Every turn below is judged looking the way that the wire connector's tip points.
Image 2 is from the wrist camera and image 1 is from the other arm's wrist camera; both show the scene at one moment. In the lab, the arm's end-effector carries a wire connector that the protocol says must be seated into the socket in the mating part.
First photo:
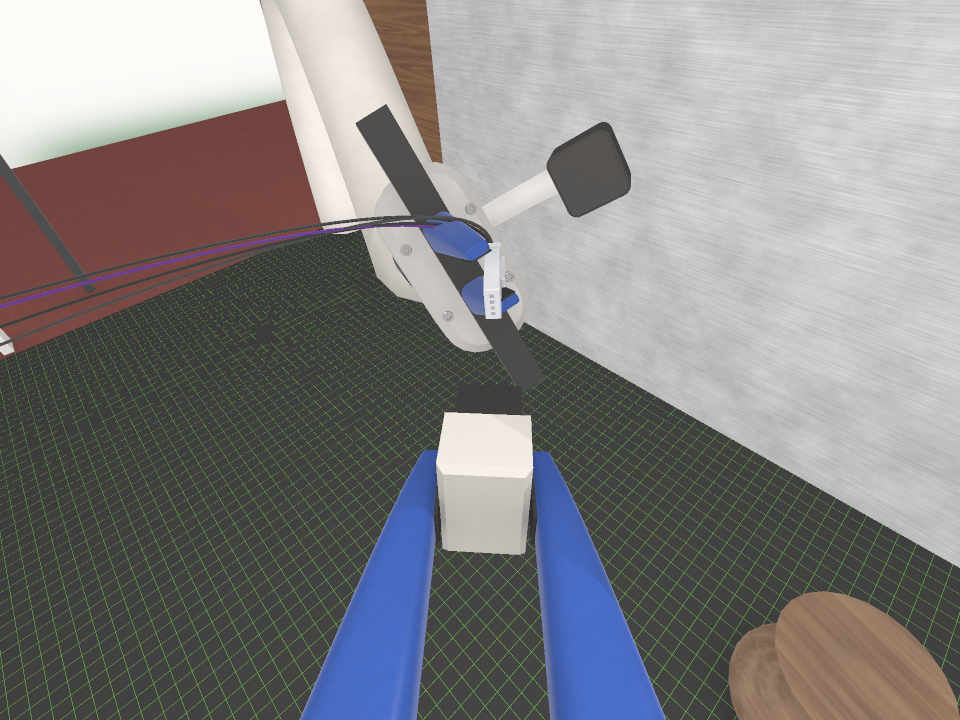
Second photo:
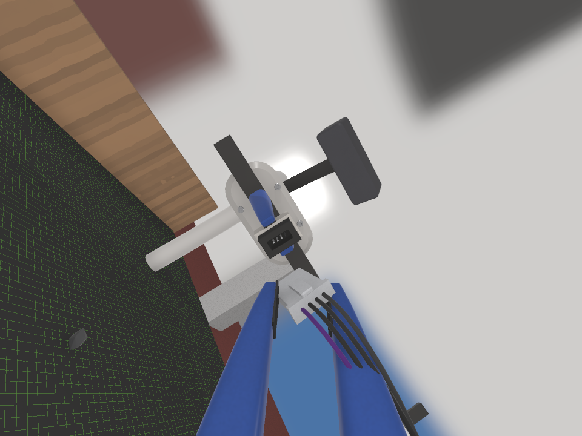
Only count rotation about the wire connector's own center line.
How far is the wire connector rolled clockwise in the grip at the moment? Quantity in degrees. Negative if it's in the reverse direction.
-30
